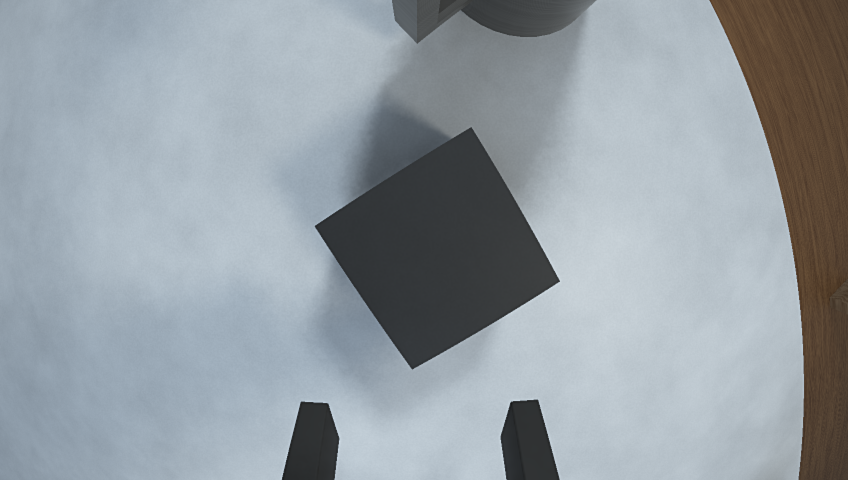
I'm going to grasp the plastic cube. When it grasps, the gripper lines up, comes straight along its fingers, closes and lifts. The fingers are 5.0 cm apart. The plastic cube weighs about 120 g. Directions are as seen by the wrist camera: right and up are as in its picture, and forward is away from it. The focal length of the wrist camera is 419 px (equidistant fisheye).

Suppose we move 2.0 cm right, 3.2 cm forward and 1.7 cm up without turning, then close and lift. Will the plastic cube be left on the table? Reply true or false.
true

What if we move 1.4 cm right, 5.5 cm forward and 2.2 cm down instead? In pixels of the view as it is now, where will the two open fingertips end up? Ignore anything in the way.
(395, 415) and (511, 411)

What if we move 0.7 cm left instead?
(309, 420) and (479, 422)

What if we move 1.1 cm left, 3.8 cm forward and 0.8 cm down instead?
(327, 397) and (456, 398)

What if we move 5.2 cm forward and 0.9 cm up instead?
(358, 349) and (481, 348)

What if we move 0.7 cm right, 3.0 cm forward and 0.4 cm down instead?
(370, 398) and (507, 395)

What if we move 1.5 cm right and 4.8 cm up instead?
(381, 259) and (561, 257)

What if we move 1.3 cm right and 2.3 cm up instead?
(377, 349) and (553, 345)
